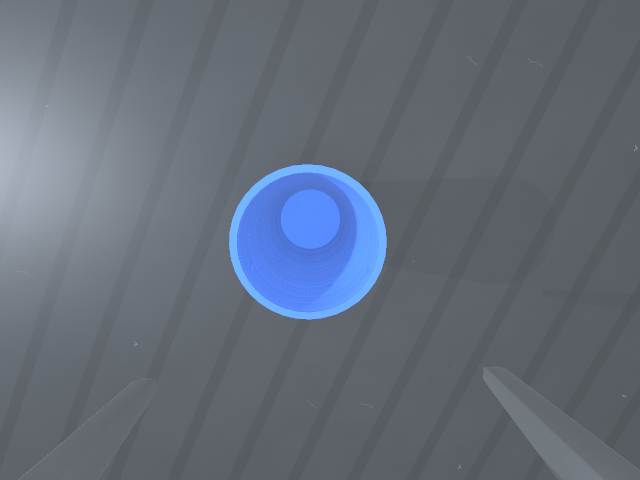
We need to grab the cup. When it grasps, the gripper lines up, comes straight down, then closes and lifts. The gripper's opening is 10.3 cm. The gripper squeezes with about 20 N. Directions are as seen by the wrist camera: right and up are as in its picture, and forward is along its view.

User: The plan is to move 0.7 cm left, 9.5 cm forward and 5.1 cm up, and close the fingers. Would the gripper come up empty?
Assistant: No

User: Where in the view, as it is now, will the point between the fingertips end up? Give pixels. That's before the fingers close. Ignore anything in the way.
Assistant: (308, 227)

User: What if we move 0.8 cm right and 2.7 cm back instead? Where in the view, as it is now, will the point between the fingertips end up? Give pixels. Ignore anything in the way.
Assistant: (355, 420)

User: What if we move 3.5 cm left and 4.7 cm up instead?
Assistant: (210, 230)

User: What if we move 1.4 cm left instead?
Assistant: (274, 378)

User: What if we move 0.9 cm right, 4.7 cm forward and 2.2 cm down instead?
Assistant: (341, 388)

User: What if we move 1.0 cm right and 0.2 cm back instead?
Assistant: (353, 381)

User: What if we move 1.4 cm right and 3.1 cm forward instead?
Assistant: (354, 349)

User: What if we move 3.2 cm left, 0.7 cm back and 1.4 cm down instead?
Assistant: (211, 433)
